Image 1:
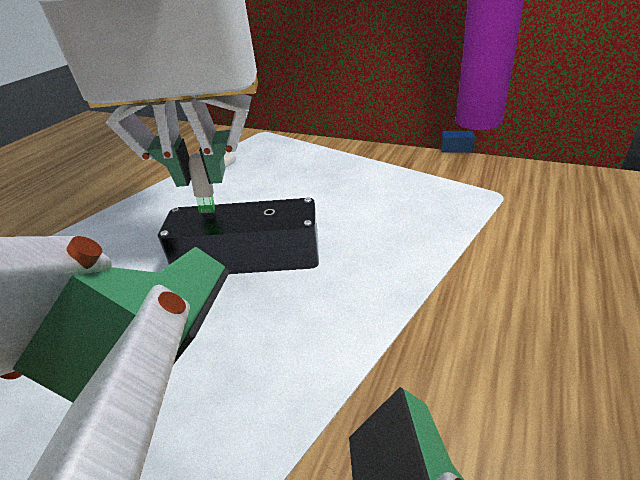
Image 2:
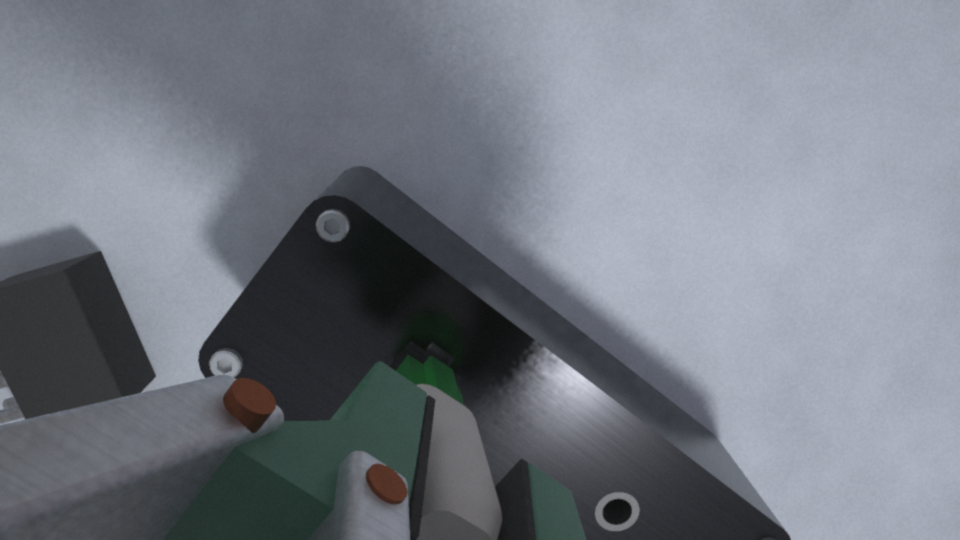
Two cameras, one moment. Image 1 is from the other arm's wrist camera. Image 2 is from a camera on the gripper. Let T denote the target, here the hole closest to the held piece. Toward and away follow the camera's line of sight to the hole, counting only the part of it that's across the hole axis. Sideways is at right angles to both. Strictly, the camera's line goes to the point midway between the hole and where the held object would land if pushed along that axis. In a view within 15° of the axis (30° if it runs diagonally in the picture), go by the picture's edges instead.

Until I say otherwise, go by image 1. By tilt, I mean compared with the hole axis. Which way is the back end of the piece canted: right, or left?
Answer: It's canted right.

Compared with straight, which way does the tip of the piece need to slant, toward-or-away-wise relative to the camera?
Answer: Away from the camera
